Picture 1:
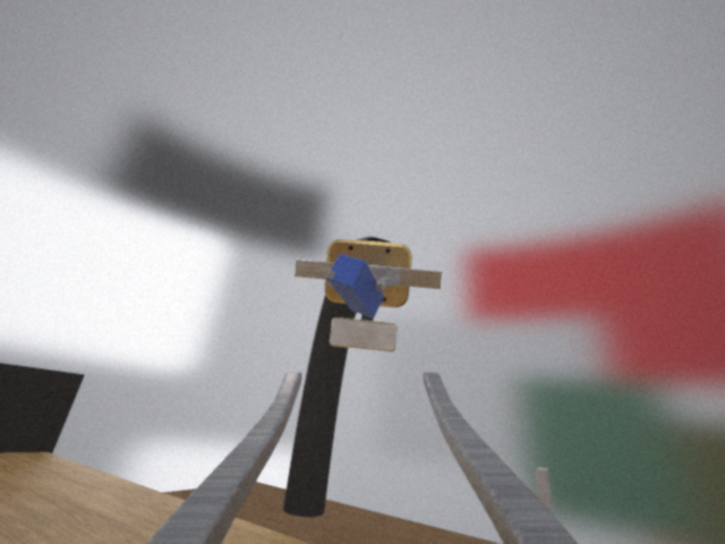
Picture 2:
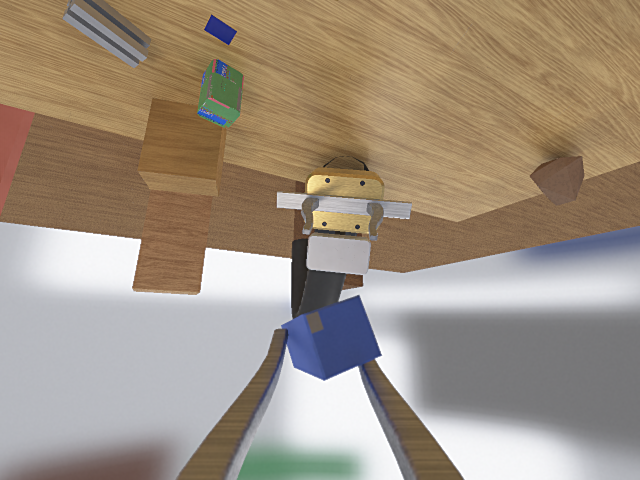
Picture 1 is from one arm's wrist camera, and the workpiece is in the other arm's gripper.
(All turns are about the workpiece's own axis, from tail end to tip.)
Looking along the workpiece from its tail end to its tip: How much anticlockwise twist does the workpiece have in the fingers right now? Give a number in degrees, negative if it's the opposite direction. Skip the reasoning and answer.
20
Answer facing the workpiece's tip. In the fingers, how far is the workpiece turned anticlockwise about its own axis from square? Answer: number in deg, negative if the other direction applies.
-20
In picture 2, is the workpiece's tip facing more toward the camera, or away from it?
Away
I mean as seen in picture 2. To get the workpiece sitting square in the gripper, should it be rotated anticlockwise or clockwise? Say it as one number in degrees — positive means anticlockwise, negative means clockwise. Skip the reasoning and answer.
-20
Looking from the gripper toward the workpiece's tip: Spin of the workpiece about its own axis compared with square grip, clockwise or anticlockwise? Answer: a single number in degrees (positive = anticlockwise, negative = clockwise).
20
